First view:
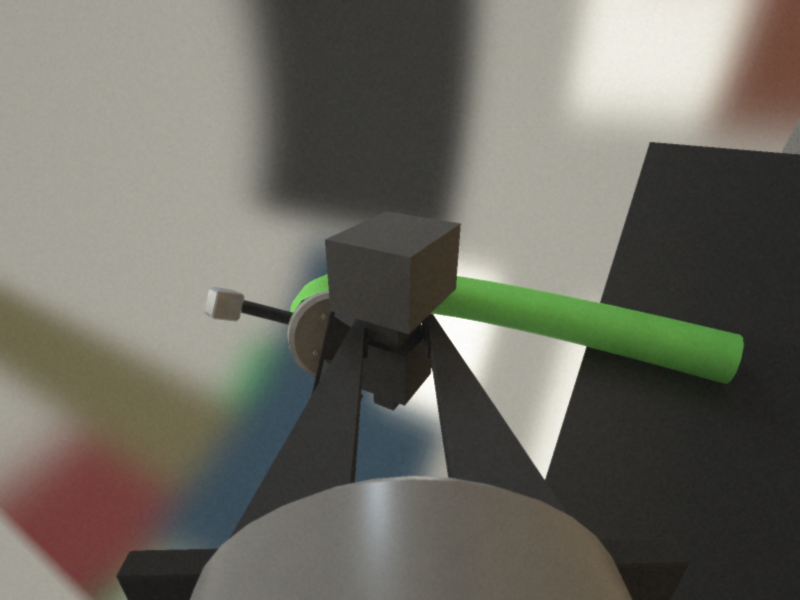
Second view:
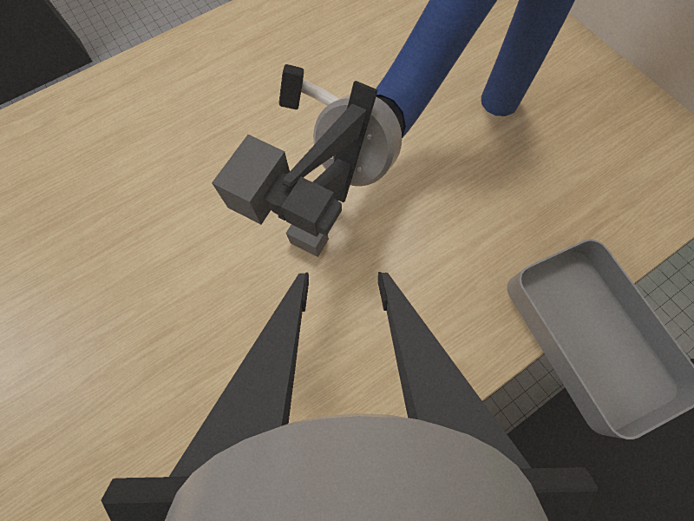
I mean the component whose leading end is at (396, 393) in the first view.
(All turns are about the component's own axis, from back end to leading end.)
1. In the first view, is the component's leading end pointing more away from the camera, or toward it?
away
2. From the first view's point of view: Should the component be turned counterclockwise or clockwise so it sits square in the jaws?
counterclockwise
